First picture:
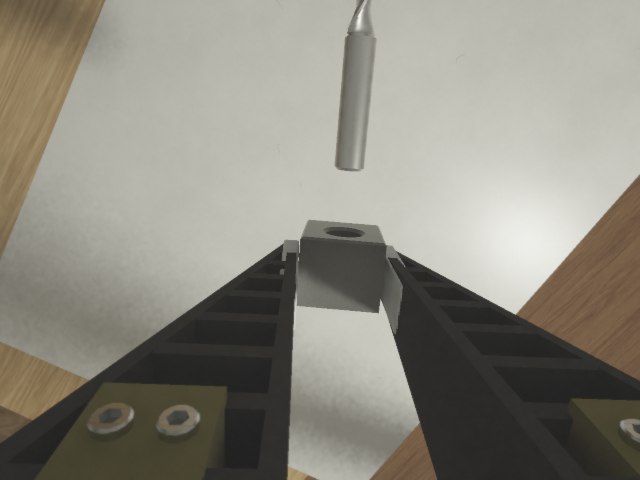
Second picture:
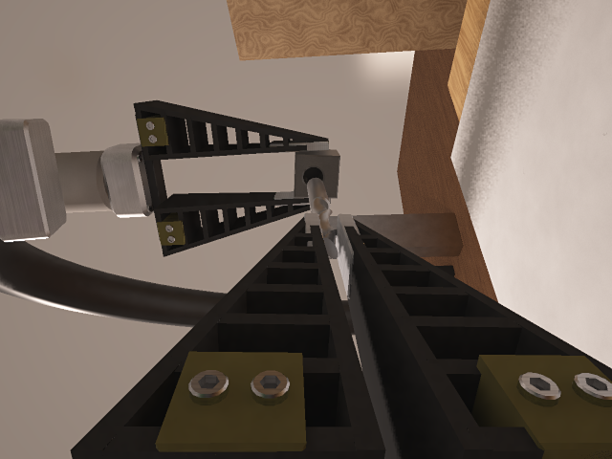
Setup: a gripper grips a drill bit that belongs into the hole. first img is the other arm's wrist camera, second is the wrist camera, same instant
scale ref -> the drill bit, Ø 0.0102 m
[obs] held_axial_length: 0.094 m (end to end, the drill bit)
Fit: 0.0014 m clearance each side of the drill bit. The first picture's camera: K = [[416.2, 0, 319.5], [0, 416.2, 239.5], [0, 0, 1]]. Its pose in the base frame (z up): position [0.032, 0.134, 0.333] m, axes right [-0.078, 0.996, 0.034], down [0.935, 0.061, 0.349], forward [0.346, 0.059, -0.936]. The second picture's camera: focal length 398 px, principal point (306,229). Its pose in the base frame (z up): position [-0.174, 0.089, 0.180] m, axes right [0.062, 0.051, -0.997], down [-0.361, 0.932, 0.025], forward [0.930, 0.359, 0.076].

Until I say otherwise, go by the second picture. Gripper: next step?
It's lined up and straight, so slide it straight in.
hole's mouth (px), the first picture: (344,231)
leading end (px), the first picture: (349,170)
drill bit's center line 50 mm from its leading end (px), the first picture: (363,8)
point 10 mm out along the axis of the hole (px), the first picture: (346,204)
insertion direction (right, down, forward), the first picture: [-0.07, 0.96, 0.25]
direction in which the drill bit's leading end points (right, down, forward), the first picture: [-0.07, 0.96, 0.25]
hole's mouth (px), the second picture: (313,177)
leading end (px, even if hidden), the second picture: (315,185)
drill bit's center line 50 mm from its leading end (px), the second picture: (321,211)
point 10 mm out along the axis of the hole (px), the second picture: (314,181)
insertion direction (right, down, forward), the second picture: [-0.04, -0.36, 0.93]
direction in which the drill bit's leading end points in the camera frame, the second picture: [-0.04, -0.36, 0.93]
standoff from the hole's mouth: 21.7 mm
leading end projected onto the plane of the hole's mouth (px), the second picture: (313,177)
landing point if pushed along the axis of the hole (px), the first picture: (343,231)

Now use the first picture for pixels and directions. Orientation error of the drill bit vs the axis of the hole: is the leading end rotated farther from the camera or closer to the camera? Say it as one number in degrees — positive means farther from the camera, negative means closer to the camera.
0
